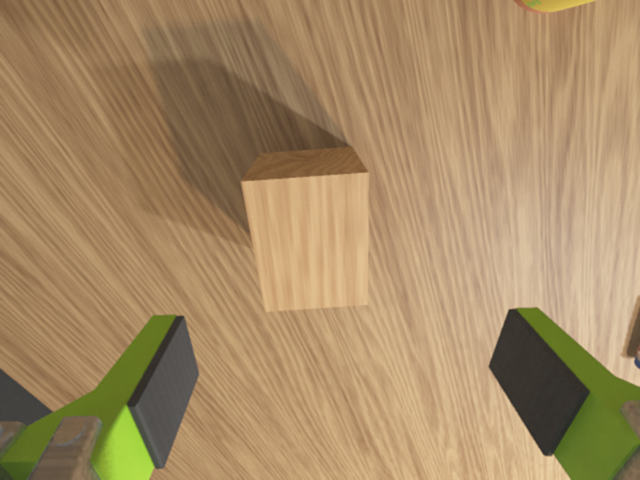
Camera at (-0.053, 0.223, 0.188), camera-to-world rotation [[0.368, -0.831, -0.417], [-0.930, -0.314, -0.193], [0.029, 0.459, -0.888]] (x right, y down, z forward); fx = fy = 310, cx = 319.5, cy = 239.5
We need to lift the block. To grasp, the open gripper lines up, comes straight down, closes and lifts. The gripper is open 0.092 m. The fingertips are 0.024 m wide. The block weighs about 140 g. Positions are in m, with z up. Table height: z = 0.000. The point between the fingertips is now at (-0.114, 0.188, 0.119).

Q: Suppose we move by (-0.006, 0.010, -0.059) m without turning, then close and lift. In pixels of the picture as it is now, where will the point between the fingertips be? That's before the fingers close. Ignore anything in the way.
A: (308, 250)

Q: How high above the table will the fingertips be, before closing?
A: 0.060 m

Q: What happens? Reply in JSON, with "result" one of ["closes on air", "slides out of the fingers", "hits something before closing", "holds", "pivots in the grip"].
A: {"result": "closes on air"}
